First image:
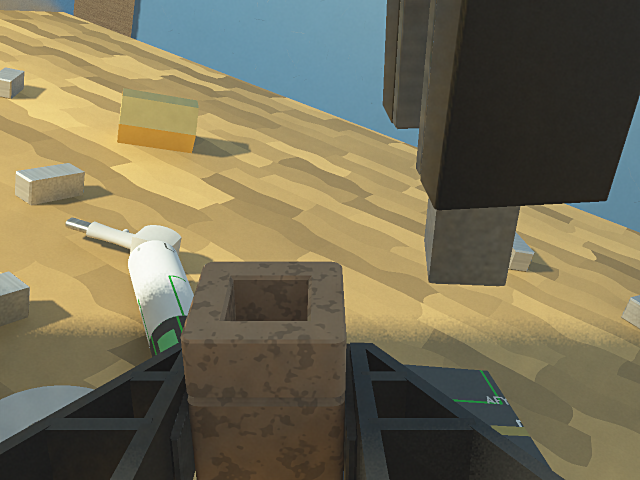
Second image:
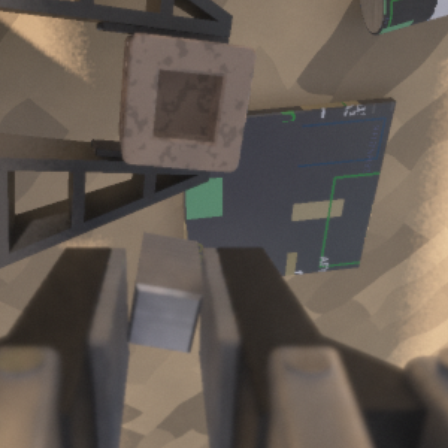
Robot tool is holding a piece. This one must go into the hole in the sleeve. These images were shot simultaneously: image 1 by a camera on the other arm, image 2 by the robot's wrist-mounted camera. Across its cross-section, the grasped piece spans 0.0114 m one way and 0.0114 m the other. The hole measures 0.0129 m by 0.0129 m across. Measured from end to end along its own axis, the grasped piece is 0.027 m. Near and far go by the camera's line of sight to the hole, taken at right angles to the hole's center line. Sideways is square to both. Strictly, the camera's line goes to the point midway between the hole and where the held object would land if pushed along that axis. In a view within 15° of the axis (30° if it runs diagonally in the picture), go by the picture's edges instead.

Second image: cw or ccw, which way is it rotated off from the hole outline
cw
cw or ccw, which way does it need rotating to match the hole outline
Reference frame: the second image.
ccw
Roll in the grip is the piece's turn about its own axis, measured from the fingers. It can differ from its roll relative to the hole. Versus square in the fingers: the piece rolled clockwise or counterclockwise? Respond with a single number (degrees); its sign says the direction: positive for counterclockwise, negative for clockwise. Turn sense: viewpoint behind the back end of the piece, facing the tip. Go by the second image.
-10
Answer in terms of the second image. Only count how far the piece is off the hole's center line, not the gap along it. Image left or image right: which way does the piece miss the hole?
Image left
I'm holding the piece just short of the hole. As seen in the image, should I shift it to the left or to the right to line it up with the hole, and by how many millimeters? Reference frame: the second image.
To the right, 18.3 mm
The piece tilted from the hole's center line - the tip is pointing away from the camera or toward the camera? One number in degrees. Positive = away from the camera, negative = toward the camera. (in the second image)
4
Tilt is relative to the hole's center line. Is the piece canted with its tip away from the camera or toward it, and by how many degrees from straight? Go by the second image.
Tip away from the camera, 4°
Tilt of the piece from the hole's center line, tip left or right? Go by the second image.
Right
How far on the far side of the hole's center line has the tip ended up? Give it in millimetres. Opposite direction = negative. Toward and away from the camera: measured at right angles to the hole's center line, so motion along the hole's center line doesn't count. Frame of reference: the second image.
24.8
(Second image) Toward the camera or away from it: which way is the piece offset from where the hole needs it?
Away
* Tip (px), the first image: (462, 265)
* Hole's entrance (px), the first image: (268, 296)
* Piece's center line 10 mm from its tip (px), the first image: (469, 211)
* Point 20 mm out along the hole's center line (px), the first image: (263, 183)
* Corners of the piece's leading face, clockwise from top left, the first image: (428, 247), (489, 249), (498, 286), (432, 283)
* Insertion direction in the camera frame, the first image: [0.00, 0.89, 0.45]
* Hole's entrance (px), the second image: (187, 107)
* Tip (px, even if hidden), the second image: (165, 260)
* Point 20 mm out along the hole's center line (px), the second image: (205, 121)
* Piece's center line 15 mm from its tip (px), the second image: (164, 289)
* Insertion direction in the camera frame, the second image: [-0.11, -0.42, 0.90]
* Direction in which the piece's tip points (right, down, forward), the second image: [0.02, -0.41, 0.91]
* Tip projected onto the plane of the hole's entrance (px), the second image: (162, 248)
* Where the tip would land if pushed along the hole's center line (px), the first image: (458, 302)
